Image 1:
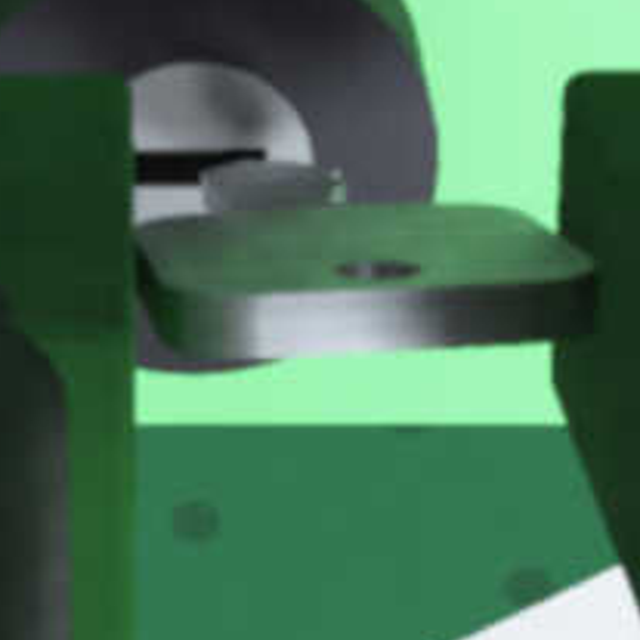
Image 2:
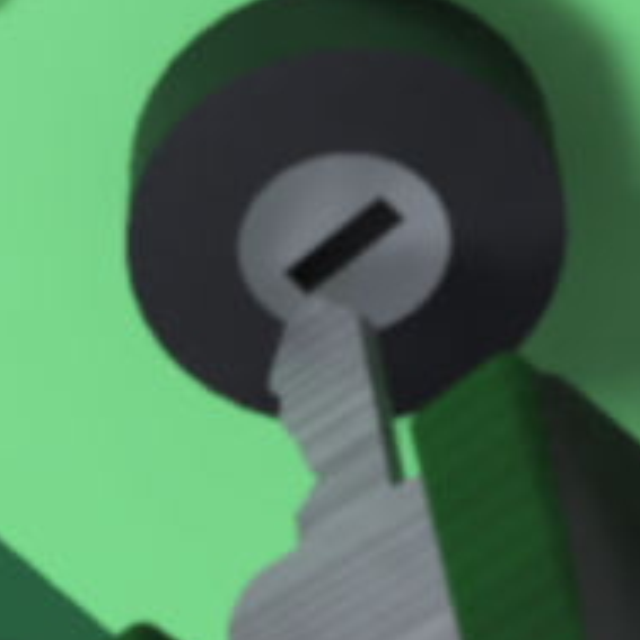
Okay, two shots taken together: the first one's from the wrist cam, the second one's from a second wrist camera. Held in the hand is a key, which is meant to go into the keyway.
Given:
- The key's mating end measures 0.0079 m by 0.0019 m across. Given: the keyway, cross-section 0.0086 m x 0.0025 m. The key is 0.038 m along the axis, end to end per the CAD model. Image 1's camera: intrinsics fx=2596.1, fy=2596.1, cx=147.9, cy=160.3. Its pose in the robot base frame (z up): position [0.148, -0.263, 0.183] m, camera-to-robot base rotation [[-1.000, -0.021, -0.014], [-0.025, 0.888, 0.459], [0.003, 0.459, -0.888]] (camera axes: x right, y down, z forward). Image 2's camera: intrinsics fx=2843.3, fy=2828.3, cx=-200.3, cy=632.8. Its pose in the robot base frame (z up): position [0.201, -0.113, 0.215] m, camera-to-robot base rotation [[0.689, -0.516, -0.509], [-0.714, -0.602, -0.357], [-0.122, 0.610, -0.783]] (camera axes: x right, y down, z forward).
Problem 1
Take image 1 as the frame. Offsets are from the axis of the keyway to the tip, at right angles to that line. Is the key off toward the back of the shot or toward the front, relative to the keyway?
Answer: Toward the front

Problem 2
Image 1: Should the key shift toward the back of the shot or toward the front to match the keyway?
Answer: Toward the back

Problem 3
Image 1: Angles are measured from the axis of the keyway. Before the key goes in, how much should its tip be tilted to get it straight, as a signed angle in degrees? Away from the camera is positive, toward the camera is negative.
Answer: -17.7°

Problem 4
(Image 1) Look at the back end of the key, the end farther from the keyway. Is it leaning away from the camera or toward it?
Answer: Toward it

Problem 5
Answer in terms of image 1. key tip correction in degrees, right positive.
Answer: 7.5

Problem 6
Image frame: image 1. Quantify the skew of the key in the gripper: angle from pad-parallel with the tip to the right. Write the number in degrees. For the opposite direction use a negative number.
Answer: -6.4

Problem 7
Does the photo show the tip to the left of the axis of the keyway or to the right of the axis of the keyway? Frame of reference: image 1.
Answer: Right

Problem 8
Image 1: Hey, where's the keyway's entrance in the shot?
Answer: (195, 167)

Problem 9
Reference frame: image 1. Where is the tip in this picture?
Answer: (261, 176)

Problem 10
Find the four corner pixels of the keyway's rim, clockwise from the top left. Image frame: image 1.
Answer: (123, 149), (267, 148), (266, 186), (123, 186)

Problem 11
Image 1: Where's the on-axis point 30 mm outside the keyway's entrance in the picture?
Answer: (207, 448)

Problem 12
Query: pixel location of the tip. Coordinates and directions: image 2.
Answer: (311, 313)

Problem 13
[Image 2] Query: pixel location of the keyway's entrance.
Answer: (343, 245)

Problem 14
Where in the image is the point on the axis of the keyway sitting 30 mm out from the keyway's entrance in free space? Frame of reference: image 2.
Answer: (357, 501)

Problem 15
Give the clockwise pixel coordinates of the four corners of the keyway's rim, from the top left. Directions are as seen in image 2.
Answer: (282, 272), (380, 194), (406, 219), (307, 295)

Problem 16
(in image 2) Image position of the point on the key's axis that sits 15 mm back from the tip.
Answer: (345, 489)

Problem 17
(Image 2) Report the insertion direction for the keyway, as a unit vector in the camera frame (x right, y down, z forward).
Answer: [0.12, -0.61, 0.78]

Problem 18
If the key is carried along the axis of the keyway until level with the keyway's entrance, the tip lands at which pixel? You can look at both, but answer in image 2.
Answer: (310, 289)

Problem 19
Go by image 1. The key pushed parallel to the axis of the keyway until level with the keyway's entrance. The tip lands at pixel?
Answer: (259, 151)

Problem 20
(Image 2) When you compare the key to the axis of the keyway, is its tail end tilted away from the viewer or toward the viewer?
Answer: Away

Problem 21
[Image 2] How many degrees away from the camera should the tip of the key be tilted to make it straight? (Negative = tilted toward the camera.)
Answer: 18.1°
